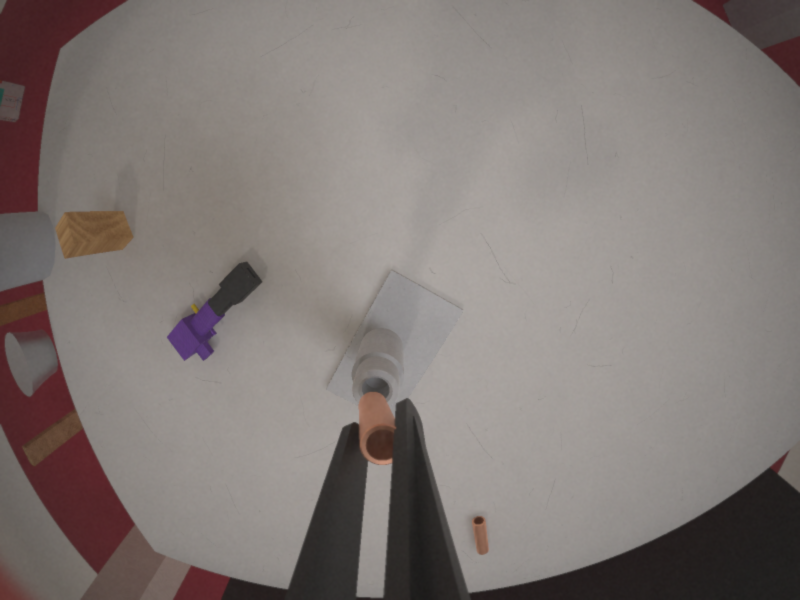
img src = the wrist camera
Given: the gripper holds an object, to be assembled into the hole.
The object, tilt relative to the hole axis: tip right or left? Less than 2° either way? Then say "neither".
left
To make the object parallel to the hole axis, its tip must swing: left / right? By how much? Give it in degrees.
4° right
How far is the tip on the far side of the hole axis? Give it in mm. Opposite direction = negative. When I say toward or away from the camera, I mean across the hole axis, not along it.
0.1
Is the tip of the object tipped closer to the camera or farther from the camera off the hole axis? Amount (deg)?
20° farther
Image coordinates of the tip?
(372, 405)
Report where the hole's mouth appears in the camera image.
(375, 391)
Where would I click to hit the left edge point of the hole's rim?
(361, 388)
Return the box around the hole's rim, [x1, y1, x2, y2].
[361, 378, 389, 403]
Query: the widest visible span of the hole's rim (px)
28
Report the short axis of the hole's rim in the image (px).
24
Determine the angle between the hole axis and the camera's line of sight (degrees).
29
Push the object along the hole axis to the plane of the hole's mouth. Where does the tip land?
(375, 391)
